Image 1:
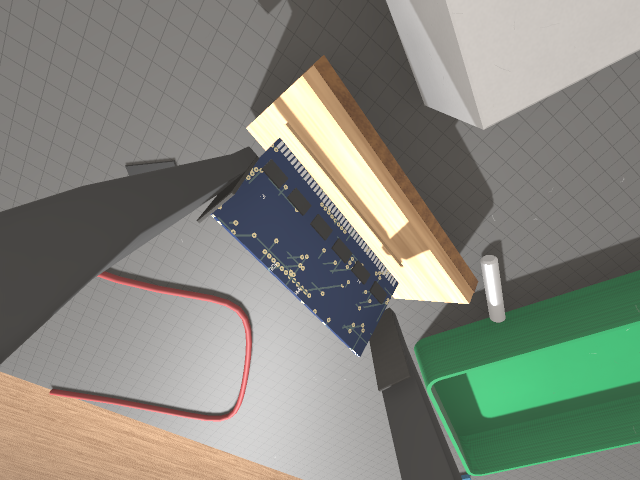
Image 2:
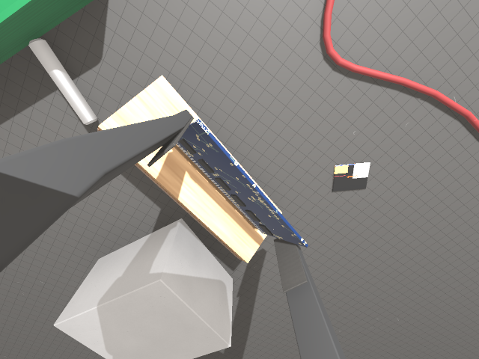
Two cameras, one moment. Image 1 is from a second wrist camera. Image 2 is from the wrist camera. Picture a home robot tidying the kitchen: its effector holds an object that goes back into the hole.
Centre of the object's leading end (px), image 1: [345, 219]
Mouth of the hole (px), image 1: [350, 203]
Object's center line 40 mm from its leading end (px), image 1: [294, 292]
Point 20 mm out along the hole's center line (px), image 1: [328, 235]
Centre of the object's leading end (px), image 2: [221, 189]
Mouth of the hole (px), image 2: [218, 189]
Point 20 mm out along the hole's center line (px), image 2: [233, 190]
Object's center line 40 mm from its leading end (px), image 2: [260, 192]
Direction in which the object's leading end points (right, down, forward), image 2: [-0.52, 0.00, 0.85]
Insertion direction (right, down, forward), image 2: [-0.51, 0.01, 0.86]
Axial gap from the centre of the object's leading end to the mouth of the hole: 8 mm
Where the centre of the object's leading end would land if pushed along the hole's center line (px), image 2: [215, 189]
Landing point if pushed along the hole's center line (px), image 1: [354, 206]
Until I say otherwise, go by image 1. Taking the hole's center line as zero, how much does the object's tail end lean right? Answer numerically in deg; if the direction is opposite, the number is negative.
-1
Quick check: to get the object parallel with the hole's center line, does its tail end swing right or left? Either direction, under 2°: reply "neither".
neither
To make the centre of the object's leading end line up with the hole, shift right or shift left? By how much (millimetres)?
Left, 2 mm
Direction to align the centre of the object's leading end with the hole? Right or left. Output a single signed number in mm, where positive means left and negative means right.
2
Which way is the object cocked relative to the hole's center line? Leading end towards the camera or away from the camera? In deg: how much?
0°
